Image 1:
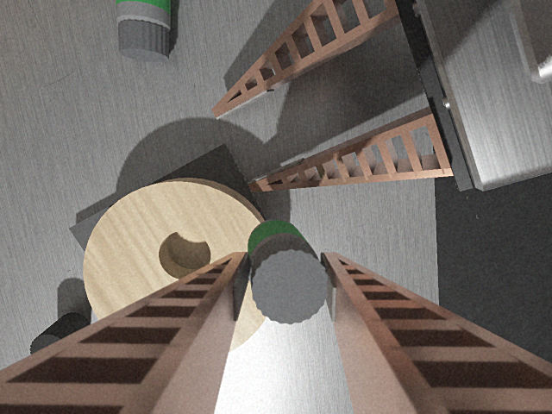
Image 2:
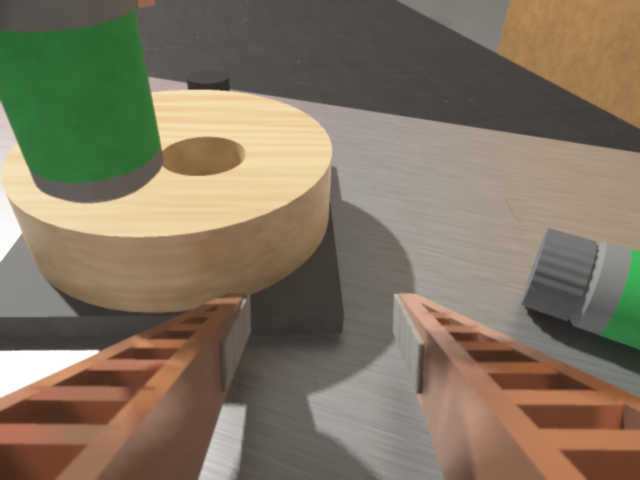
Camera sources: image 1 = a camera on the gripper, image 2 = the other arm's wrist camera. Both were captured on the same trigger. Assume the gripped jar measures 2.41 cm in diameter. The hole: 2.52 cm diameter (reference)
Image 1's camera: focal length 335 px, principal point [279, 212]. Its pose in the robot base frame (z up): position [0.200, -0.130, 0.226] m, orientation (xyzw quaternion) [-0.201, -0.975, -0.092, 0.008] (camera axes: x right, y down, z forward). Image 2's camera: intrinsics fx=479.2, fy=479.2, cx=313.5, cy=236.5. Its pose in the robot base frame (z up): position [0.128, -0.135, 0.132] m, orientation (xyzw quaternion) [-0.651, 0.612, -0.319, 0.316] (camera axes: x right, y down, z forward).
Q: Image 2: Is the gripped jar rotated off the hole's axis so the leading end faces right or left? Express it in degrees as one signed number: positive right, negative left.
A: 1
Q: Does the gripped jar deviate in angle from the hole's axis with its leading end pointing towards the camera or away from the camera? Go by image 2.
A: Away
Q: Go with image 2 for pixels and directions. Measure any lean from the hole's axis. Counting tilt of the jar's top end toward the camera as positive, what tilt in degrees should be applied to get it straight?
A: -3°
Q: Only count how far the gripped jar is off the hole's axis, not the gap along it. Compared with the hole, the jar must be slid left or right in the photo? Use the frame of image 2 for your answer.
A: Right
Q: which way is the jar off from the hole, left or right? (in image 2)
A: left
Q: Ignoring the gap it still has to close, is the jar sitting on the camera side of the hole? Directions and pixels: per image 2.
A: Yes
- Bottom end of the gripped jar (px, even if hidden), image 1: [274, 244]
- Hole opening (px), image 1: [184, 255]
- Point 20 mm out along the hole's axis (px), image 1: [174, 269]
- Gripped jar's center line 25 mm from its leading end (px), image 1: [281, 261]
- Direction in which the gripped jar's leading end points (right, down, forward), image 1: [-0.10, -0.15, 0.98]
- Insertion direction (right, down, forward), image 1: [-0.05, -0.18, 0.98]
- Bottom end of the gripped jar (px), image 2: [103, 174]
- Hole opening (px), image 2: [203, 154]
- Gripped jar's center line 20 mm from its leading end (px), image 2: [74, 75]
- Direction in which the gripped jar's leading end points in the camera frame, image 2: [-0.03, 0.77, 0.64]
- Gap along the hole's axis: 1.75 cm
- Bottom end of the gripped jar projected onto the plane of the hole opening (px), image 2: [121, 243]
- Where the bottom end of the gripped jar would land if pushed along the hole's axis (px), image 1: [273, 235]
